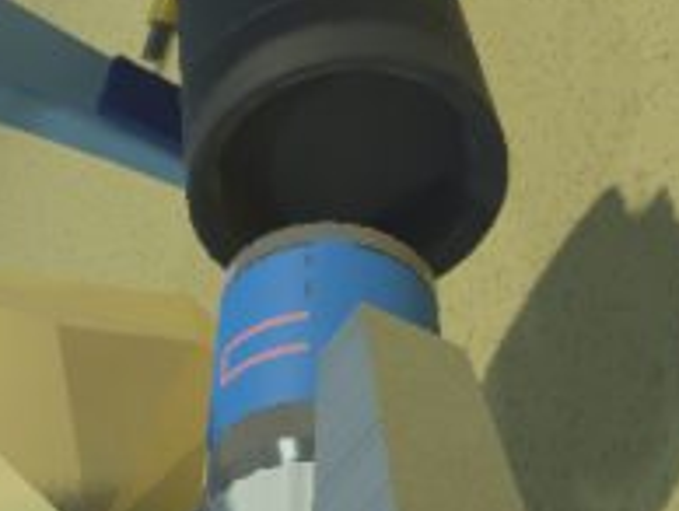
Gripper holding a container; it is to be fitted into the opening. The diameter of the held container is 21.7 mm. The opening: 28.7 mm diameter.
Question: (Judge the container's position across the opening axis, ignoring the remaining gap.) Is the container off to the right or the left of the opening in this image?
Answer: The left

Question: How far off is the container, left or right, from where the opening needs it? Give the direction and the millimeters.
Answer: 3.8 mm left

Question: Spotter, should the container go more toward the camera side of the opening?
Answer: Yes

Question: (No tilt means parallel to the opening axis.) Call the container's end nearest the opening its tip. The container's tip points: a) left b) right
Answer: b

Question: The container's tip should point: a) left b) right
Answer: a

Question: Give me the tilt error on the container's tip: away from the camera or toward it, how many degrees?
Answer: Toward the camera, 3°

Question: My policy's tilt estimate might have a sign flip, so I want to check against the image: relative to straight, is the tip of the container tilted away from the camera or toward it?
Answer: The tip is tilted toward the camera.
